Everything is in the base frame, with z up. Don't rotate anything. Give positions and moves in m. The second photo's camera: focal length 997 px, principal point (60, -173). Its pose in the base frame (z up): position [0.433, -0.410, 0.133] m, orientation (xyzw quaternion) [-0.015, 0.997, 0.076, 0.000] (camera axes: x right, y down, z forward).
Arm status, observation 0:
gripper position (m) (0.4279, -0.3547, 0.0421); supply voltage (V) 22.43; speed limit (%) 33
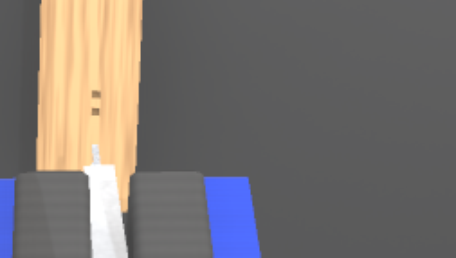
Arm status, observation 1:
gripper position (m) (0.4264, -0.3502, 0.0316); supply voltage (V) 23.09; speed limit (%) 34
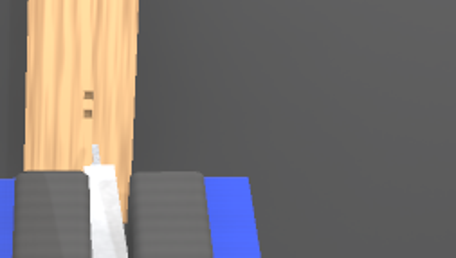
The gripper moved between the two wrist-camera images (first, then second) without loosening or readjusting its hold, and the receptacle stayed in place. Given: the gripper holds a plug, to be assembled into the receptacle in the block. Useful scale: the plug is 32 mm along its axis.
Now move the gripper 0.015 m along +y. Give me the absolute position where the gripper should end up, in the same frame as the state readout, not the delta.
(0.4264, -0.3352, 0.0316)
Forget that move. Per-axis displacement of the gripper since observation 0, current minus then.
(-0.0015, 0.0045, -0.0105)
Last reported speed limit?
34%
